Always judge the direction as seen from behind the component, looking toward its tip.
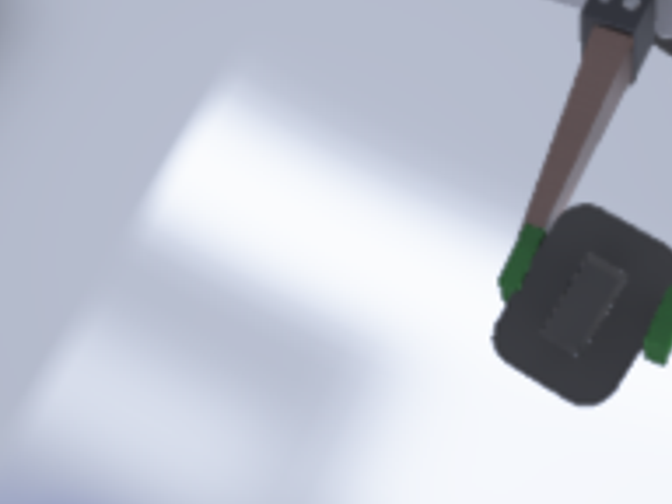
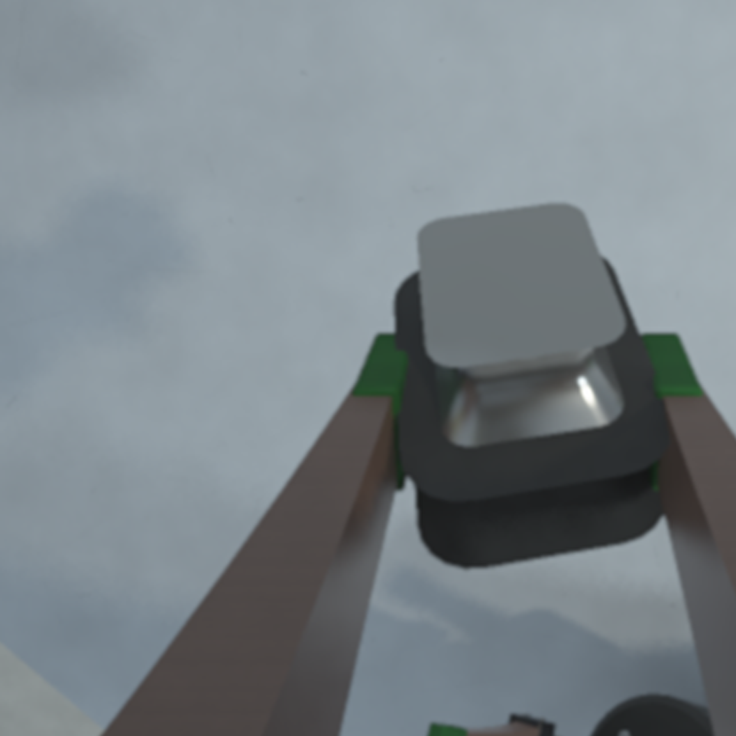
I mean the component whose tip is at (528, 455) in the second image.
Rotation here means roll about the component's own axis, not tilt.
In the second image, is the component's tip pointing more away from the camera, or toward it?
away
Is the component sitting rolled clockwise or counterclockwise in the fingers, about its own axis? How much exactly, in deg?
9° counterclockwise
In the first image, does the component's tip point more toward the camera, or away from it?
toward
